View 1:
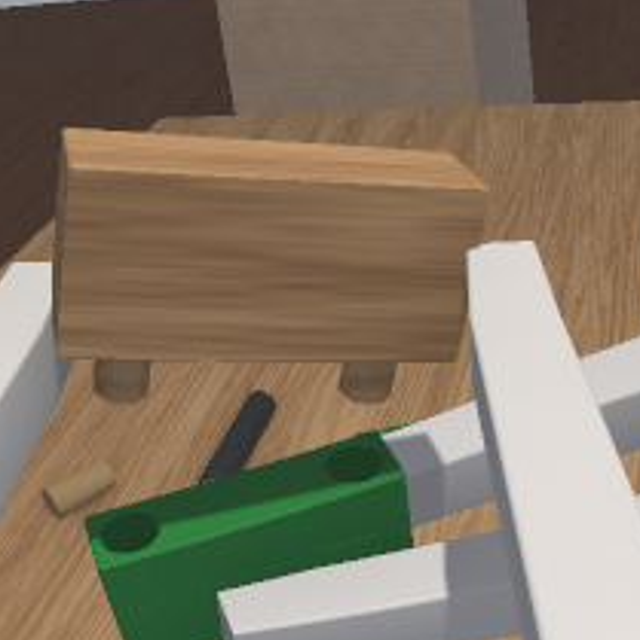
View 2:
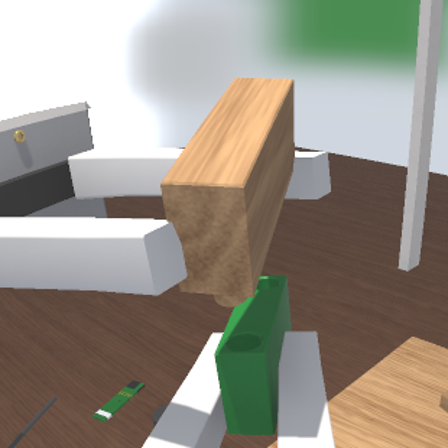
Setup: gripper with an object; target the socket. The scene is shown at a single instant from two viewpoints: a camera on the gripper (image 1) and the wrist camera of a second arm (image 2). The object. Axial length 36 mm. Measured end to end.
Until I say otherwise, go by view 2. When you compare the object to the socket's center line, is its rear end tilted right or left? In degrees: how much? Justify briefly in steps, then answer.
Leading end at [248, 250]
30 mm back along its center line: [239, 142]
If it were straight, that would be at [237, 131]
The difference has a component of 1.4 px right
At about 4.35 px/mm, that's 1.4 / 4.35 = 0.3 mm
Its rear end leans asin(0.3 / 30) = 1° that way, so its leading end points left
Final answer: 1 degree right
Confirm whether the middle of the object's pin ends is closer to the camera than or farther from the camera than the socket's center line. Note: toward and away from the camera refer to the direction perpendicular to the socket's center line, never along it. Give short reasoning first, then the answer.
View 2: leading end at [248, 250], socket at [255, 309]
View 1: leading end at [245, 393], socket at [242, 497]
Let g be the gap along the axis, d the offset away from view 2's camera, and s the offset to the right in view 2
s ≈ -0.2 mm
In view 2 it looks 14.9 mm out along the axis: 0.91 g + 0.43 d = 14.9
In view 1 it looks 3.6 mm across the axis (right is positive): -0.94 d - 0.33 s = 3.6
Solving: g = 18.2 mm, d = -3.8 mm
Final answer: Closer
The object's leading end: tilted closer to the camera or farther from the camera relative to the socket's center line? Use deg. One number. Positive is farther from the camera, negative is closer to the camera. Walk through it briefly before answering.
If it were straight, the object would be seen about 71° from end-on
It's seen about 53° from end-on
Its rear end leans 71 - 53 = 18° closer to the camera, so its leading end points farther from the camera
Final answer: +18
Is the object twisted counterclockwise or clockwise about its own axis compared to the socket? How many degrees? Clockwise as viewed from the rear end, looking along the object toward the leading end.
4 degrees clockwise
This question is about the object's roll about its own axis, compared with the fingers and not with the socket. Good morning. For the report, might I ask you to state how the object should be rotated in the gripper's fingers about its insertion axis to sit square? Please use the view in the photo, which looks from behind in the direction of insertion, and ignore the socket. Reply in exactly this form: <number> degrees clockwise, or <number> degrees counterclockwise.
21 degrees clockwise
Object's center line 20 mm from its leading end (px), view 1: [261, 265]
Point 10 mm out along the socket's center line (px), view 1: [231, 447]
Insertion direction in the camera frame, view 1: [0.09, 0.89, 0.44]
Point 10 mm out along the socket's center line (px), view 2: [251, 274]
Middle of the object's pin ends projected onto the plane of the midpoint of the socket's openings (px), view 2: [255, 315]
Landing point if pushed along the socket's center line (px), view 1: [265, 487]
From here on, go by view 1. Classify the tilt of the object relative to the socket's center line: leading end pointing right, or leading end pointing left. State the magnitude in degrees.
16 degrees left
